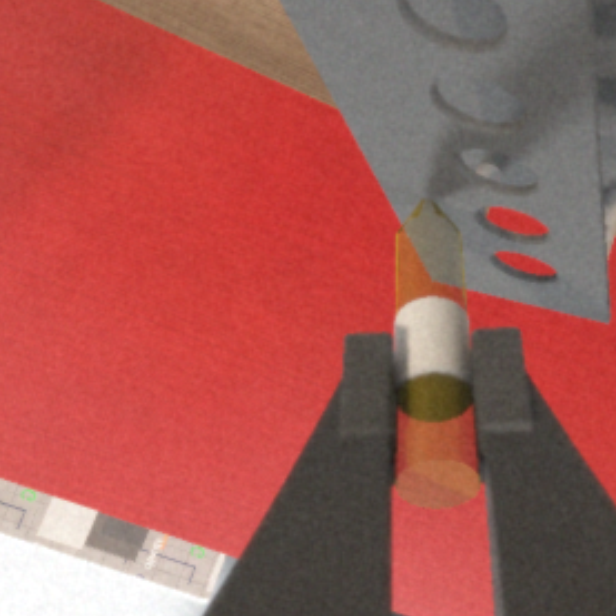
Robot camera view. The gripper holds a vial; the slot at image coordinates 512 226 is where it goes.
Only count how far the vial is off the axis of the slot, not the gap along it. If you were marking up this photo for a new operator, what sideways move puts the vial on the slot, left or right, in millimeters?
Right, 14 mm

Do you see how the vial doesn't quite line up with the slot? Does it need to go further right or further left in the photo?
It needs to go further right.

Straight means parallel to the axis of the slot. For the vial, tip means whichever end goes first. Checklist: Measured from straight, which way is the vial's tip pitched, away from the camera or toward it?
The tip is pitched 32° away from the camera.

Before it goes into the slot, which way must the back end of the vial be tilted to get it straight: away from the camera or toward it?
The back end must be tilted 32° away from the camera.

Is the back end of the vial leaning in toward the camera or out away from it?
toward

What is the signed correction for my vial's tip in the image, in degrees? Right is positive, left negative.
15°

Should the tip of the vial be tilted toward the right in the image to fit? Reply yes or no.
yes

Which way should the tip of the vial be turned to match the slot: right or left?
Right
